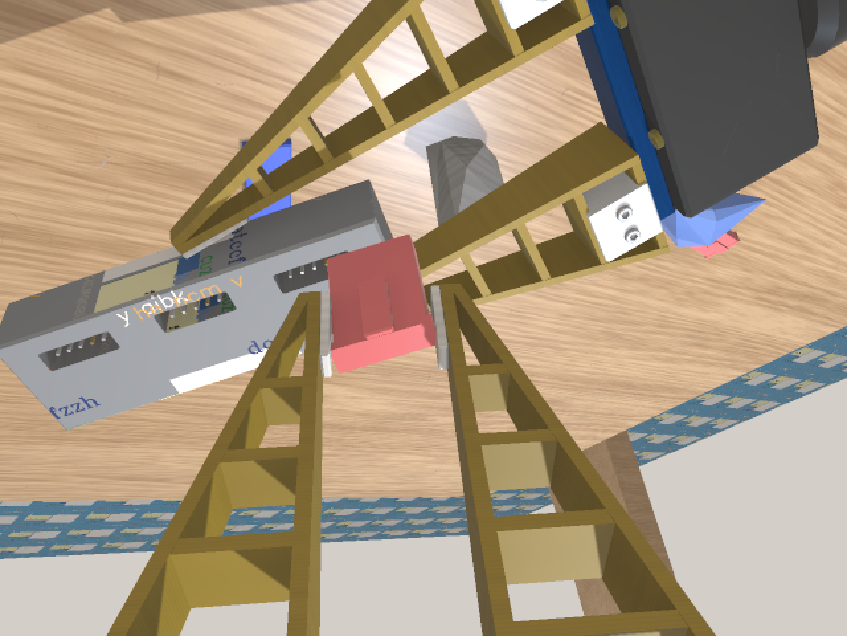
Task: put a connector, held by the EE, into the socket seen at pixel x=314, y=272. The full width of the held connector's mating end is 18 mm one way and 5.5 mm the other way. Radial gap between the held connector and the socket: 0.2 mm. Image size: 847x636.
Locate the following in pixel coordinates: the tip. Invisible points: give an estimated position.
(371, 255)
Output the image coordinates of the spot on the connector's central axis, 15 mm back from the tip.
(378, 300)
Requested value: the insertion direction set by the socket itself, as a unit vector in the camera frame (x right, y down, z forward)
[-0.12, -0.64, 0.76]
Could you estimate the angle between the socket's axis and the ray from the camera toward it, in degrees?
37
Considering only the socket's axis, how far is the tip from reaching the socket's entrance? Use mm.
13.3 mm
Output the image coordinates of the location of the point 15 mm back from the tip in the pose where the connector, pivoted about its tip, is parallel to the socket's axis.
(378, 300)
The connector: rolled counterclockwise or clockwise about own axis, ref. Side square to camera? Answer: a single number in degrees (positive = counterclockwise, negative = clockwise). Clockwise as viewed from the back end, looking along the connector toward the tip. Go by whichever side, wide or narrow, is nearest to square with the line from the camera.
11
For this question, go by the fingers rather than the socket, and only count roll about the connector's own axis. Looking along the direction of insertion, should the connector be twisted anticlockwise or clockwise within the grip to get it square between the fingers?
clockwise
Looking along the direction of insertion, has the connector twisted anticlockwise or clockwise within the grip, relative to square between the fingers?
anticlockwise
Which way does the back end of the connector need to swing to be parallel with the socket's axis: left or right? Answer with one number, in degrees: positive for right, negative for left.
0
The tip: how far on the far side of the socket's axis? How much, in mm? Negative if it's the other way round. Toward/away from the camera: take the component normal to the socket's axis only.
-12.9
